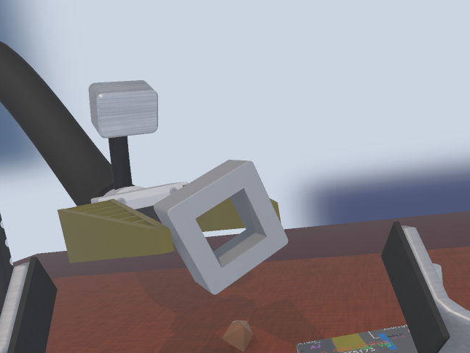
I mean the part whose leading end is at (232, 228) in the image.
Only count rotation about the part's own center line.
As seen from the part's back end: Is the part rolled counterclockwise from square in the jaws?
no
